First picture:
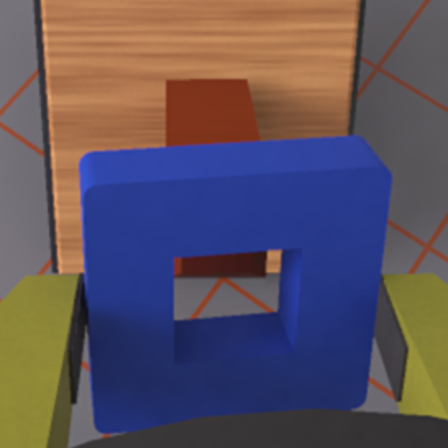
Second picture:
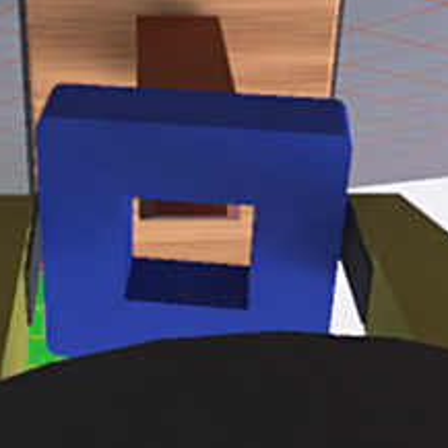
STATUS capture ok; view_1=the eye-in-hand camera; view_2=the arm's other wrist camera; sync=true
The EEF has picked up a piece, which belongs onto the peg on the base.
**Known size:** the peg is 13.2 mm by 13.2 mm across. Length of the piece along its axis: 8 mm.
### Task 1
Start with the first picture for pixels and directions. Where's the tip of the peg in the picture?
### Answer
[217, 243]
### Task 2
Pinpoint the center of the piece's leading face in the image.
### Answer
[222, 267]
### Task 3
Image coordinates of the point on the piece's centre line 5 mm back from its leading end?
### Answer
[230, 290]
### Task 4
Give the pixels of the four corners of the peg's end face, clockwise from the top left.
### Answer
[181, 211], [255, 211], [252, 273], [181, 273]
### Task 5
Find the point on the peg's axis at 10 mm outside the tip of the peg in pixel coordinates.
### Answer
[222, 287]
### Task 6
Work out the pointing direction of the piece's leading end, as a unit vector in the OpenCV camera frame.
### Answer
[-0.15, -0.44, 0.89]
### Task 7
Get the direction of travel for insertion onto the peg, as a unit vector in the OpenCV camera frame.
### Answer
[-0.01, -0.45, 0.89]
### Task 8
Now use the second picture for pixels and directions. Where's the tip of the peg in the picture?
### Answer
[191, 186]
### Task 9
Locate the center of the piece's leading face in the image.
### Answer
[192, 212]
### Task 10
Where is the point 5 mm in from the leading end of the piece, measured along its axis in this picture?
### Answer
[189, 237]
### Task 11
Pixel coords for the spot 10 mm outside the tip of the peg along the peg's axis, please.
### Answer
[197, 233]
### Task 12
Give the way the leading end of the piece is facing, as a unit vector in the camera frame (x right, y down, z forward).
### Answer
[0.12, -0.45, 0.88]
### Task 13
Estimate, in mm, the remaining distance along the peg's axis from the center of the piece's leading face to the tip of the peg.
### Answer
6 mm
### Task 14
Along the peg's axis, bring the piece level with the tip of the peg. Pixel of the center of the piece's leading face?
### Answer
[189, 186]
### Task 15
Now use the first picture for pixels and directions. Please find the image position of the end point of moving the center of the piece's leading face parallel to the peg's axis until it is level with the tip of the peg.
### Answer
[220, 242]
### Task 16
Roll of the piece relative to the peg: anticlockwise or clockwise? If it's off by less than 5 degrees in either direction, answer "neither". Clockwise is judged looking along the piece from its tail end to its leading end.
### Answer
neither
